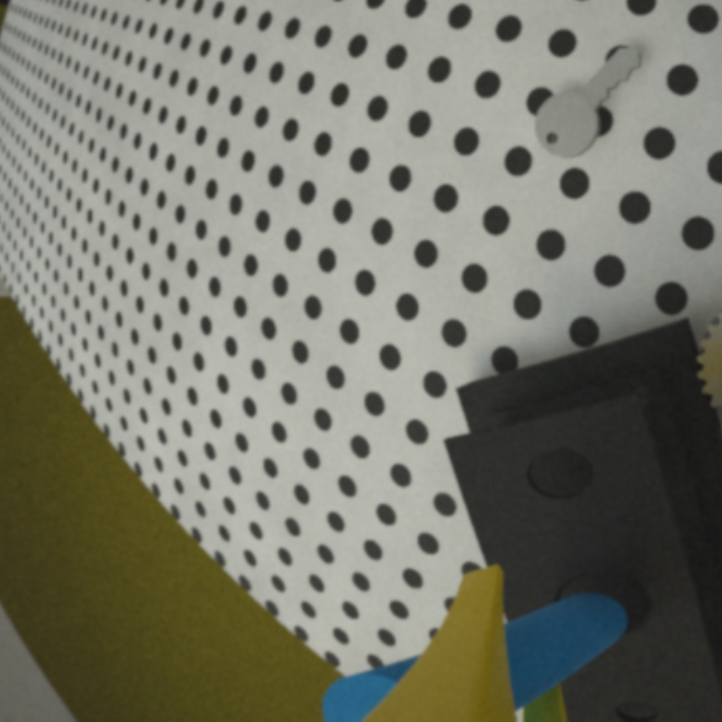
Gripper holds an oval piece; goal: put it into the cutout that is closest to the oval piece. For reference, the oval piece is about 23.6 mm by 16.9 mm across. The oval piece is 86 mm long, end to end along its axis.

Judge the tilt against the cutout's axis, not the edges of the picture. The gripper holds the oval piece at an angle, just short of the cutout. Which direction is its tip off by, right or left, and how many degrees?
Right, 12 degrees
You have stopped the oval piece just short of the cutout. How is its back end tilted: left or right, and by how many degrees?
Left, 12°
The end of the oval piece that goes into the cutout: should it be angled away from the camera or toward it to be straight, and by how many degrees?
Toward the camera, 18°
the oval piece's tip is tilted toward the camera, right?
no
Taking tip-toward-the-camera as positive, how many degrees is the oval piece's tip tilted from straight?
-18 degrees
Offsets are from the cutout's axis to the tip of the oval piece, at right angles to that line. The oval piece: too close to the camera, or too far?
Too far
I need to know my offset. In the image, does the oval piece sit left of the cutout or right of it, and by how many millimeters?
Left of it, 1.8 mm
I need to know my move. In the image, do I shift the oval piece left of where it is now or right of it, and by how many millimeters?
Right of it, 1.8 mm
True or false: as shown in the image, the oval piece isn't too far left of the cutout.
False
